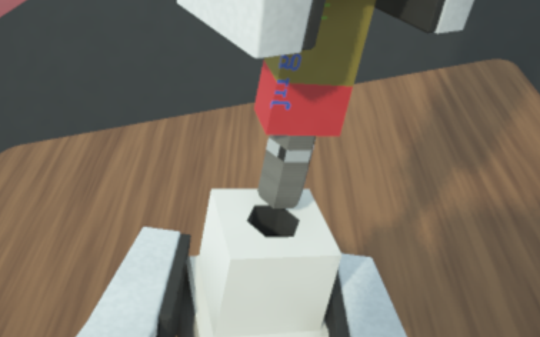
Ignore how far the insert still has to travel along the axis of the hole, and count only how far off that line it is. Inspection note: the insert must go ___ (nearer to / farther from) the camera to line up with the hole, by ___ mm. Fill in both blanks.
Nearer to, 2.6 mm
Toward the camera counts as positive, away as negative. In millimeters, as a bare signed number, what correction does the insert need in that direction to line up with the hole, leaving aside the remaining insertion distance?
2.6
